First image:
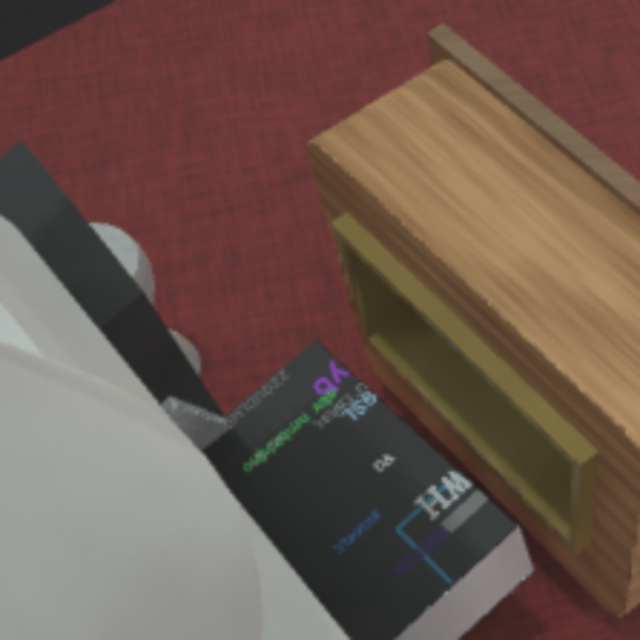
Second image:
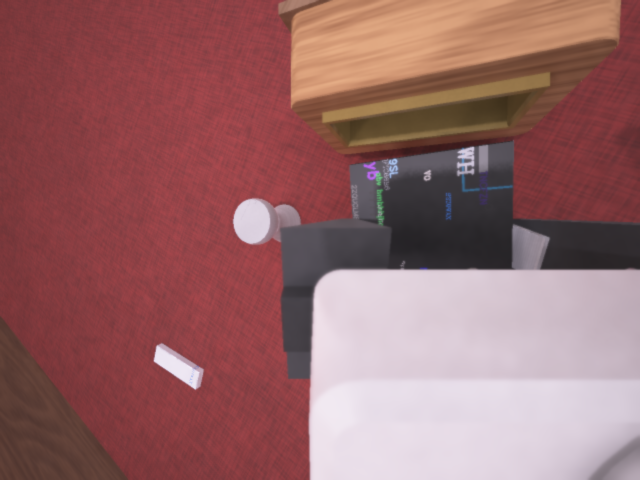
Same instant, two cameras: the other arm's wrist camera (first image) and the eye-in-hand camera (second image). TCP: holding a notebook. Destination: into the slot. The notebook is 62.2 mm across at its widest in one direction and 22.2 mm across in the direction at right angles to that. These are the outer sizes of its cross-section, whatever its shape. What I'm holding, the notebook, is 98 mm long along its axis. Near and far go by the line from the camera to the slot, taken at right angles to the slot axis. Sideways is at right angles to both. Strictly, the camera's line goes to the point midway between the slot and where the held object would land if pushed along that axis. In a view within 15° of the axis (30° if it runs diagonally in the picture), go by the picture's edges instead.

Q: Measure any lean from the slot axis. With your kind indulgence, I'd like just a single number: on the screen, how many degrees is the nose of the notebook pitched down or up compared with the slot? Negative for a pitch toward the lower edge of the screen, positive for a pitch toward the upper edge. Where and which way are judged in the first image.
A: +6°

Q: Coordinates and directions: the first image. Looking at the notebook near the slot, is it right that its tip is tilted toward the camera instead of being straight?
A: Yes

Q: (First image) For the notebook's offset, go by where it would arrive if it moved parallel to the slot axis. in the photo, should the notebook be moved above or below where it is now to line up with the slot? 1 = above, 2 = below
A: 1

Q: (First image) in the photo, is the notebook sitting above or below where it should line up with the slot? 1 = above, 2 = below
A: 2

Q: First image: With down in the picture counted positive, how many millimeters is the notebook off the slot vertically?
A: 6.5 mm

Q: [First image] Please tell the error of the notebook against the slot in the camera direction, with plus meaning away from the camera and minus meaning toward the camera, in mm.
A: +7.6 mm
